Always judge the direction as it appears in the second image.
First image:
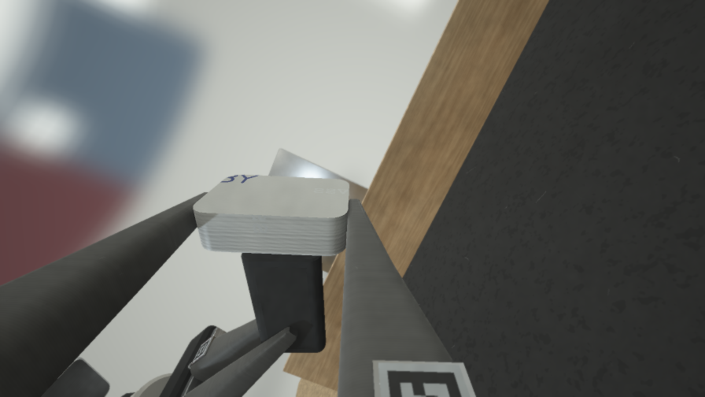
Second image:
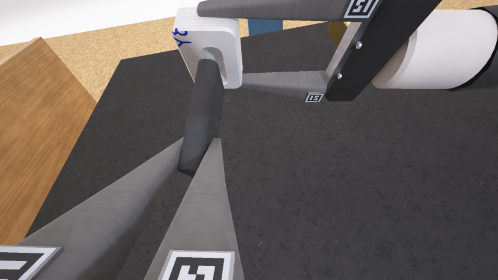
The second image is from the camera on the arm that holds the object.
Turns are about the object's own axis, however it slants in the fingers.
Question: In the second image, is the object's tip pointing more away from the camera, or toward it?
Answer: Away
